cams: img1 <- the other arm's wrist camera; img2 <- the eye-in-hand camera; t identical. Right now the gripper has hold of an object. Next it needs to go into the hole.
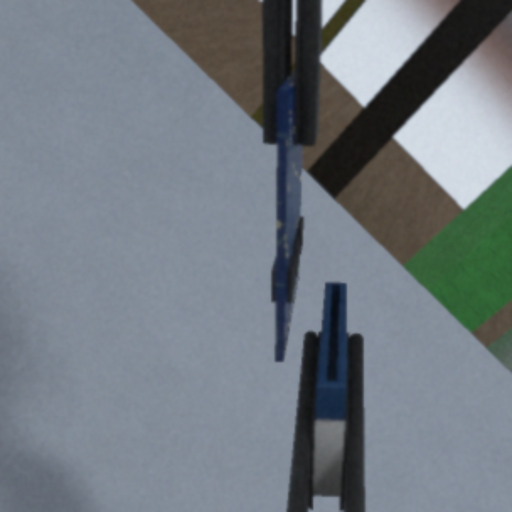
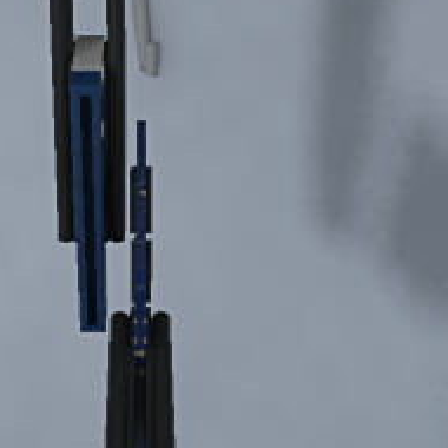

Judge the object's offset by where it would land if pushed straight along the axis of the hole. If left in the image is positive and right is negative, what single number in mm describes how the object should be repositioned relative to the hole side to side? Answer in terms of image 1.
-9 mm
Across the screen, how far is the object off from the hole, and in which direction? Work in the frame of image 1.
9 mm to the left
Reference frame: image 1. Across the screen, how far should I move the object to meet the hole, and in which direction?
9 mm to the right
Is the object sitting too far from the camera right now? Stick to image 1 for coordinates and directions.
Yes
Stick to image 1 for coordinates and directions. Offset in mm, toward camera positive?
-4 mm
